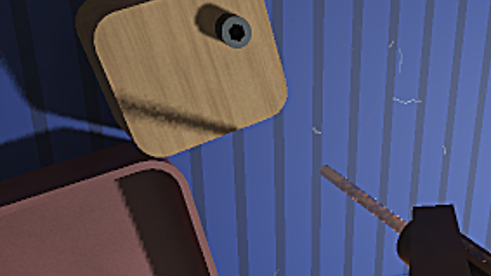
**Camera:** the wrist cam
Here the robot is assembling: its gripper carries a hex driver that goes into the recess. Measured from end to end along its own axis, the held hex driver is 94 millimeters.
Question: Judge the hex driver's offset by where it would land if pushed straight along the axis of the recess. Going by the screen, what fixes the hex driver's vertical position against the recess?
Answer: Bring it higher
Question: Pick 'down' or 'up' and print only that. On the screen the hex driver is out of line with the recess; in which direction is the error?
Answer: down
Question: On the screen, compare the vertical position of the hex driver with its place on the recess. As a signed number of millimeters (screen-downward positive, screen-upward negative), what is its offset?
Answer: +40.4 mm
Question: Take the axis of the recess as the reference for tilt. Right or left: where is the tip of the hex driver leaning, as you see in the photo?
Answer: left
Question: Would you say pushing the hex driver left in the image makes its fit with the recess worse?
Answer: No
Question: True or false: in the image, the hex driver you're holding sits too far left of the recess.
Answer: False
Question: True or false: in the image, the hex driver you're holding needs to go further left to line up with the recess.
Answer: True
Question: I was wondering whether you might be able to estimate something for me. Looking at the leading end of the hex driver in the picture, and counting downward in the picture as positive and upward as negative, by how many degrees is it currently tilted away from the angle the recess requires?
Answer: -3°
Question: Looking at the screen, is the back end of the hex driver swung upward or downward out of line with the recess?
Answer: downward
